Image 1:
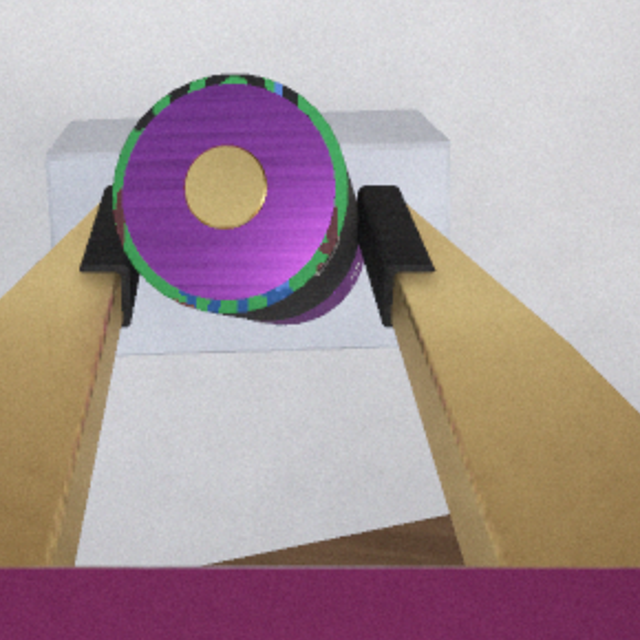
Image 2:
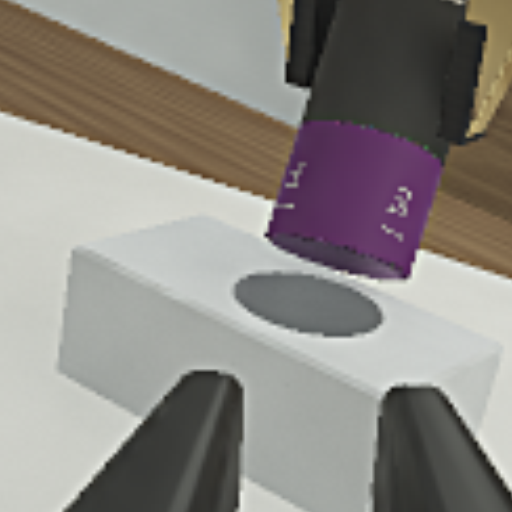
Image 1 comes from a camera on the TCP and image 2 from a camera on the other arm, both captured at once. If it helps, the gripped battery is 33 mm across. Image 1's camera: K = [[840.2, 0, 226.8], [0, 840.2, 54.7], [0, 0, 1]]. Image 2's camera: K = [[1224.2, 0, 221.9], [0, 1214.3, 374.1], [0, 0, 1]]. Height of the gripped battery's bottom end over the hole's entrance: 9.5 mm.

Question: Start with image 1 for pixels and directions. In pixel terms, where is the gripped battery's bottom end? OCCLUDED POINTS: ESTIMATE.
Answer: (284, 240)
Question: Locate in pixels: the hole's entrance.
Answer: (278, 252)
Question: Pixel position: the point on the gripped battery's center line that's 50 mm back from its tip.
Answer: (240, 200)
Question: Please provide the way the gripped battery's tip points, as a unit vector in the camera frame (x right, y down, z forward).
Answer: [0.19, 0.32, 0.93]
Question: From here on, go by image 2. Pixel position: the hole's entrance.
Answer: (308, 302)
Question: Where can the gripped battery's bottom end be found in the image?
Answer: (336, 258)
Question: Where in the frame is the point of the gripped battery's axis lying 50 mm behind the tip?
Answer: (402, 45)
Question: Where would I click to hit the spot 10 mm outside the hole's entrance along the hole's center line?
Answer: (317, 260)
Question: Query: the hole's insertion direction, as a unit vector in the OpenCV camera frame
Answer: [-0.17, 0.88, 0.45]
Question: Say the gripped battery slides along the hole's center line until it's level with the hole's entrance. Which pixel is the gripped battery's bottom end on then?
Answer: (327, 297)
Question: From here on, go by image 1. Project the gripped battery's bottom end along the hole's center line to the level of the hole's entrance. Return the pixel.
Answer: (281, 223)
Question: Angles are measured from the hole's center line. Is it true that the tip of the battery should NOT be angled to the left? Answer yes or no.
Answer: no
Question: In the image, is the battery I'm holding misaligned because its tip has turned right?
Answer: Yes
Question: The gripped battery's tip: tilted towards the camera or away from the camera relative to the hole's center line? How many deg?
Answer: away, 29.4 deg
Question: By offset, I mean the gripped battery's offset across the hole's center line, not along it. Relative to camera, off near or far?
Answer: Near
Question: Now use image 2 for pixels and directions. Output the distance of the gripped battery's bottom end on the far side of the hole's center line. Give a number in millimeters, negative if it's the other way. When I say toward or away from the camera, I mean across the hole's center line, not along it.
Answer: 5.2
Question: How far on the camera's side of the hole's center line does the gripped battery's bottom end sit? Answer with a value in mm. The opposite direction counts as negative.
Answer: -5.2
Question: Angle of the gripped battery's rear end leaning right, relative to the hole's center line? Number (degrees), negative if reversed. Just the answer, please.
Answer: 4.5
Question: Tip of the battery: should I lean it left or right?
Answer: Right.
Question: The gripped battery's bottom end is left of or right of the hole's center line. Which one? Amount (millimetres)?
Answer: right, 3.9 mm
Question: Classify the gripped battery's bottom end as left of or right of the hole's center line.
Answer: right
